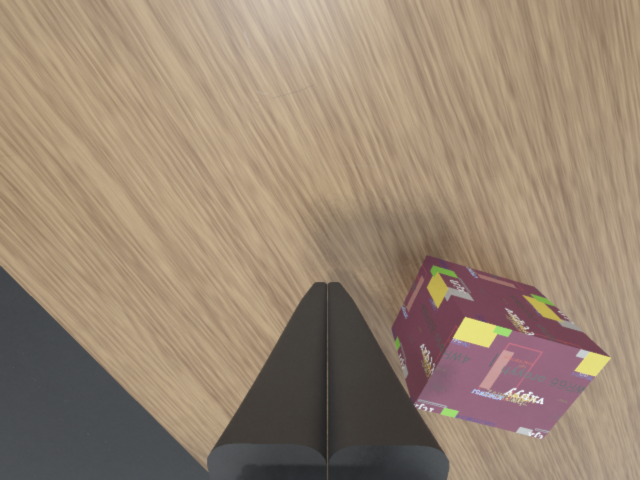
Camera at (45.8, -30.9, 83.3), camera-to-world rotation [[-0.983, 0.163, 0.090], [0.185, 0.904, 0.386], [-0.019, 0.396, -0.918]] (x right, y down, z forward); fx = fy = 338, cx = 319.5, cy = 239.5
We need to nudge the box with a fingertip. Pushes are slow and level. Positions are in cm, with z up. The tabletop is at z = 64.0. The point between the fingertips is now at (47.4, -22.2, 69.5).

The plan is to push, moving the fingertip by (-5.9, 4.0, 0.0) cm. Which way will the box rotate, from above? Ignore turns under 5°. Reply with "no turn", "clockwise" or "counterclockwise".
no turn

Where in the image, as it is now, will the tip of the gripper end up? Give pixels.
(455, 344)
